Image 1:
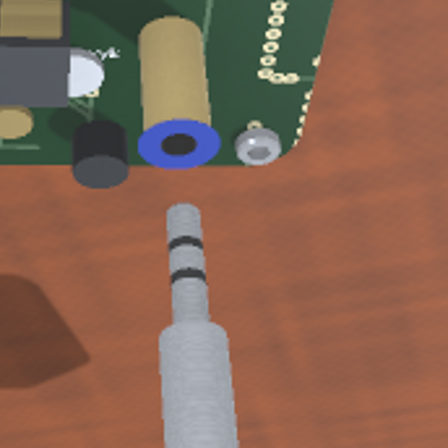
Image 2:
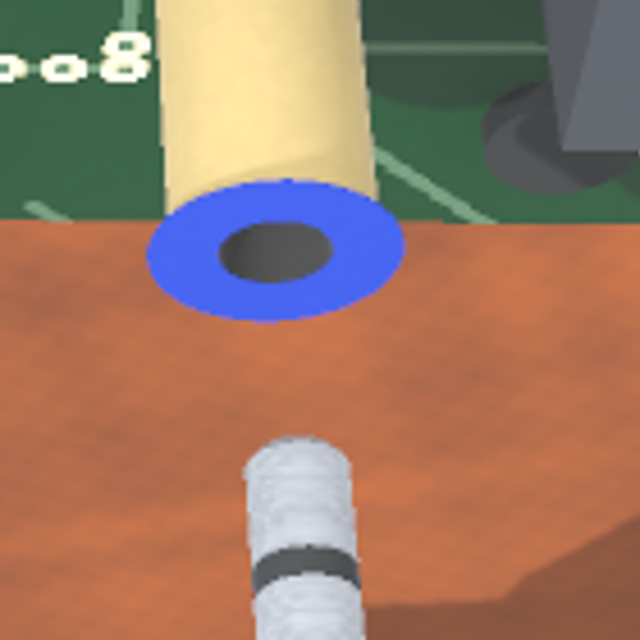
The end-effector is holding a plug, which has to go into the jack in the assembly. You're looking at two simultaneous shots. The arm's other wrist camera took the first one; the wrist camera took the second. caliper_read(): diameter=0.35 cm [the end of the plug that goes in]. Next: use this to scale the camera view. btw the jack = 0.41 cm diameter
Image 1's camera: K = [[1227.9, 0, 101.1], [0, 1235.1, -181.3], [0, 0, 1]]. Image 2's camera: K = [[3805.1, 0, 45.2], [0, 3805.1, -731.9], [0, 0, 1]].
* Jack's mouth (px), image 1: [178, 144]
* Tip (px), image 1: [182, 209]
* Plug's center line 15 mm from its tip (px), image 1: [193, 348]
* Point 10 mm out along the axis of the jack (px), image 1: [185, 226]
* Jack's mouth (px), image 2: [275, 251]
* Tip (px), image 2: [296, 454]
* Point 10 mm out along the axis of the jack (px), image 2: [295, 514]
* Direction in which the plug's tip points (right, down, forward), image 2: [-0.02, -0.69, 0.72]
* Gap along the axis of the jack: 7.9 mm
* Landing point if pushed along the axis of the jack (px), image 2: [280, 248]
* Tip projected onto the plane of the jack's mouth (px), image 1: [177, 145]

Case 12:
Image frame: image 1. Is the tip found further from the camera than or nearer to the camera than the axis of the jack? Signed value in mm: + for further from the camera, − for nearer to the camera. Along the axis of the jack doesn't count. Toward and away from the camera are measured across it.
0.2

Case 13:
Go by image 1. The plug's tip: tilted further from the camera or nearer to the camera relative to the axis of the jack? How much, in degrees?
0°
